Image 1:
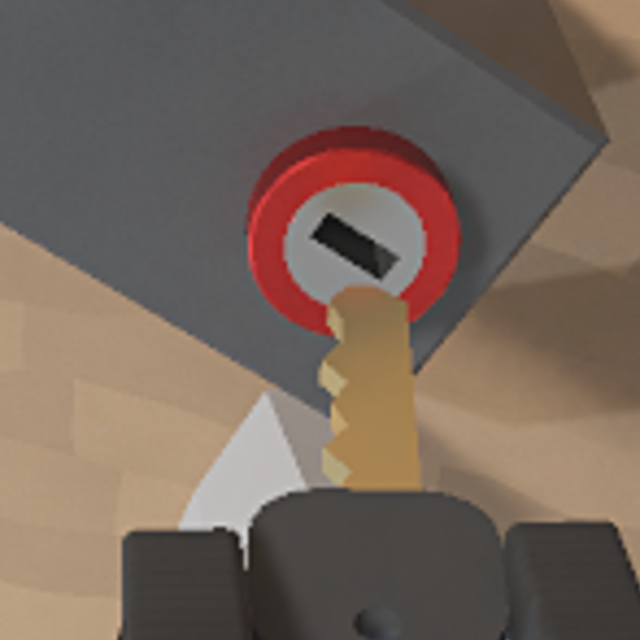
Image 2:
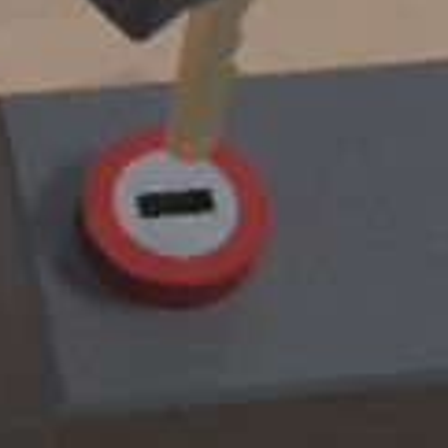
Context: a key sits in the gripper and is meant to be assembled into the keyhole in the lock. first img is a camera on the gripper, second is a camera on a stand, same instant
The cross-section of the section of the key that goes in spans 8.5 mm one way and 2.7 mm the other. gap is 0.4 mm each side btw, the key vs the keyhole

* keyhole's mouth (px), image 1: (355, 246)
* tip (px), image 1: (361, 296)
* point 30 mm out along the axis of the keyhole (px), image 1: (377, 395)
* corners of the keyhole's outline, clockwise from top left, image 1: (328, 211), (400, 257), (381, 281), (309, 236)
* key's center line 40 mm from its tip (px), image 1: (373, 564)
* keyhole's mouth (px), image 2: (175, 203)
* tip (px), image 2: (193, 152)
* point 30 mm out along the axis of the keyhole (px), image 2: (220, 60)
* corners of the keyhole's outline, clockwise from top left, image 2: (134, 194), (210, 187), (216, 212), (140, 219)
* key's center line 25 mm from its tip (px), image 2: (221, 11)
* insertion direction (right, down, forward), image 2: [-0.10, 0.58, 0.81]
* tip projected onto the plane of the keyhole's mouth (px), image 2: (177, 203)
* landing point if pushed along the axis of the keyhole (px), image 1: (353, 245)
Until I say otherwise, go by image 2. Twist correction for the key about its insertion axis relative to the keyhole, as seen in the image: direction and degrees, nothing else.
clockwise 34°
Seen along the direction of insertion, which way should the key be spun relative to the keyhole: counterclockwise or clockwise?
It should be spun clockwise.
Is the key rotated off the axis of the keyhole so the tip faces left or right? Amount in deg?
right, 4°
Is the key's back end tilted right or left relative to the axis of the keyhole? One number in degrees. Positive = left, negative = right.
4
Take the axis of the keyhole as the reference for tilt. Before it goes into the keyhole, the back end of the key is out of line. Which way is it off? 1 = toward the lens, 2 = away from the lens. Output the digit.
2
